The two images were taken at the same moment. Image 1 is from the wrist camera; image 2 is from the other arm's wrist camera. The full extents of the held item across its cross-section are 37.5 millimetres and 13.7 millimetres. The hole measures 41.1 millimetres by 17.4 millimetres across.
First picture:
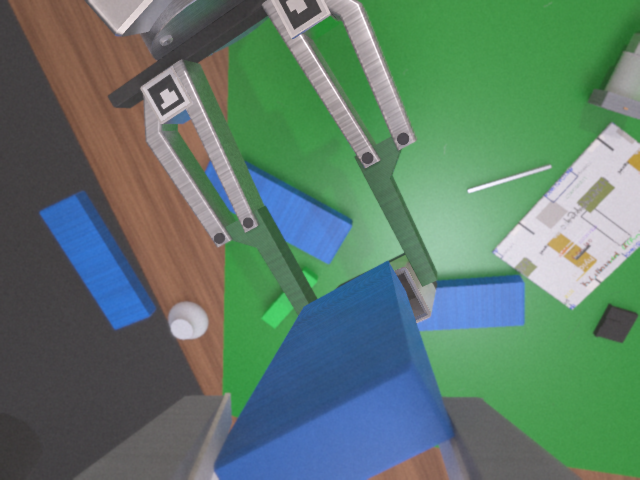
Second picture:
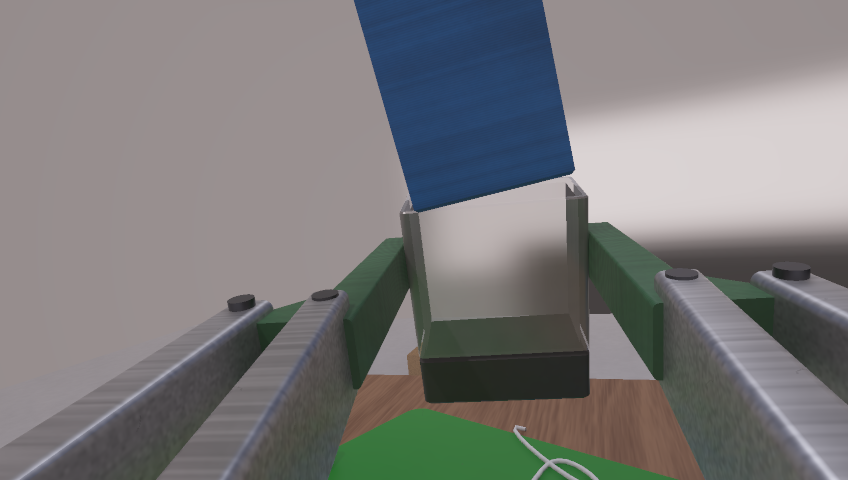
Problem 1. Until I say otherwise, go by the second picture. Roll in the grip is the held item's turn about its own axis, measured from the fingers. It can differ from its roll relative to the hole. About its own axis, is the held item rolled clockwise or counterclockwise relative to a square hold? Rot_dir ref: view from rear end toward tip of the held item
counterclockwise
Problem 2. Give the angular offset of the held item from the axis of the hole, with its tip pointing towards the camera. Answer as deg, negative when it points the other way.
2.9
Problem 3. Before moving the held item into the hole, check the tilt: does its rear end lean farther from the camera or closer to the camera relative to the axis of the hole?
farther
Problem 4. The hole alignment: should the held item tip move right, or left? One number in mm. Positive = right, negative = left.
-1
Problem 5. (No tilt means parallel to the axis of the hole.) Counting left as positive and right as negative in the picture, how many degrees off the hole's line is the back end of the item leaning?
9.1°
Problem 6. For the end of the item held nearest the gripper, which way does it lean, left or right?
left
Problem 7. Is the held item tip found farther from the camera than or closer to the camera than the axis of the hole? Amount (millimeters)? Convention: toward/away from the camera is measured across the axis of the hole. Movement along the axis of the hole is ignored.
closer, 9 mm
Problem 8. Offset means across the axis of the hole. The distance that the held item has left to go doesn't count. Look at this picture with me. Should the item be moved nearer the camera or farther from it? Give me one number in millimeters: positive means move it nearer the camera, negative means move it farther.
-9 mm
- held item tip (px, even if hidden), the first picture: (354, 298)
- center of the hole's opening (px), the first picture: (367, 315)
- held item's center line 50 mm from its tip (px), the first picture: (348, 334)
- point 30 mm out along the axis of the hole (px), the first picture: (351, 338)
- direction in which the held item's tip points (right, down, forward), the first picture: [0.10, -0.09, 0.99]
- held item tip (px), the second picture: (492, 189)
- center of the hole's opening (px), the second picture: (490, 193)
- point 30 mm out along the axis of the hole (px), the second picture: (481, 72)
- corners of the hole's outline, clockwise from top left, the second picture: (415, 192), (565, 178), (577, 194), (408, 209)
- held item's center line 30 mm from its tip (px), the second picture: (461, 62)
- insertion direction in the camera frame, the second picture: [0.12, 0.94, 0.33]
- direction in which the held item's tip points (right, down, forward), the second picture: [0.27, 0.93, 0.26]
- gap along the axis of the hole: 3 mm
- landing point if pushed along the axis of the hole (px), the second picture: (493, 201)
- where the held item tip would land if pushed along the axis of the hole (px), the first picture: (355, 296)
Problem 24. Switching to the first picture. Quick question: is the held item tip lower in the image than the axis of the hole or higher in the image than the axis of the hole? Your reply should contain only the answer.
higher
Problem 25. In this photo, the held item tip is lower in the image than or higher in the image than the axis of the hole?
higher
